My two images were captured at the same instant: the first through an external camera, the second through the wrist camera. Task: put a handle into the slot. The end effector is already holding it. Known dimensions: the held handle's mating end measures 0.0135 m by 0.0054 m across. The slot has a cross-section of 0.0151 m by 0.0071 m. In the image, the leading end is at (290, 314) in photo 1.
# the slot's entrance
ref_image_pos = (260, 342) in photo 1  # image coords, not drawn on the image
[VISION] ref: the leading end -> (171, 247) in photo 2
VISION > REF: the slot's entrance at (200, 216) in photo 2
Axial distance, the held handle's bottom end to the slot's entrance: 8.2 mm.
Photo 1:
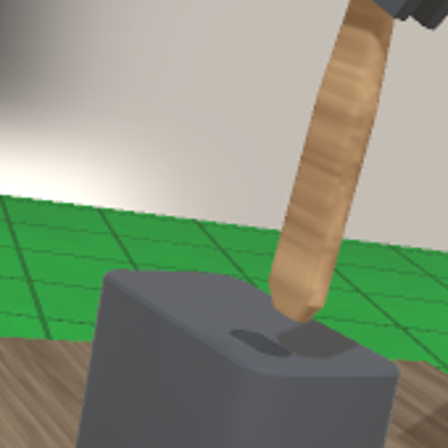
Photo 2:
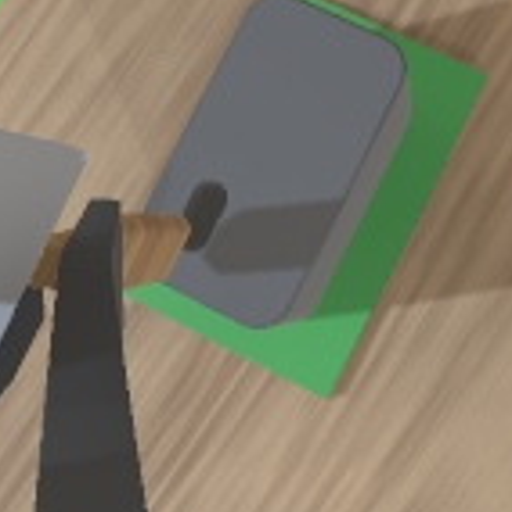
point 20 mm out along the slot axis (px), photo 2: (177, 208)
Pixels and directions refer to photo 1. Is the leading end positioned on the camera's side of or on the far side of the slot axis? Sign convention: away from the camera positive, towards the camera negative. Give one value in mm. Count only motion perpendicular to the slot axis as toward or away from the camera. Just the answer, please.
-6.4
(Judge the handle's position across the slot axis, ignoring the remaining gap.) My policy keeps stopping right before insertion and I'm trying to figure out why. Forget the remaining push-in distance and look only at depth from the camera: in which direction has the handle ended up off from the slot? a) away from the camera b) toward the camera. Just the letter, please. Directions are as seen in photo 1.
b
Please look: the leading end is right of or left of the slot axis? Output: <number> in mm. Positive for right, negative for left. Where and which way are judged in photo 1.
4.2
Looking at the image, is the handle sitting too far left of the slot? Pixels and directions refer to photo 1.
No
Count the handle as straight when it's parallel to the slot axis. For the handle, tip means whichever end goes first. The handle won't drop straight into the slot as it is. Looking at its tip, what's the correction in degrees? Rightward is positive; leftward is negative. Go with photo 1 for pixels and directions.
+4°
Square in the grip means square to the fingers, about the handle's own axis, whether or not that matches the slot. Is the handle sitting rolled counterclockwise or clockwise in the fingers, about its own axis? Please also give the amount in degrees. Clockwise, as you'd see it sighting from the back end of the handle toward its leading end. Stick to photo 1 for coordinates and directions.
clockwise, 24°
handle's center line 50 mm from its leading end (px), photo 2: (95, 255)
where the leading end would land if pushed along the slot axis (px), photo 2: (180, 249)
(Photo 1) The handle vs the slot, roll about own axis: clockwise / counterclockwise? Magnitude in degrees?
0°
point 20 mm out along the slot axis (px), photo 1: (279, 239)
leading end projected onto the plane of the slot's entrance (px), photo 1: (281, 357)
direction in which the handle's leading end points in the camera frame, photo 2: [0.11, 0.21, 0.97]
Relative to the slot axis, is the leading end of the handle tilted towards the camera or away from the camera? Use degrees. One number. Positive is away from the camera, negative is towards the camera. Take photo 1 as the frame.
1
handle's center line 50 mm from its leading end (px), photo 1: (362, 44)
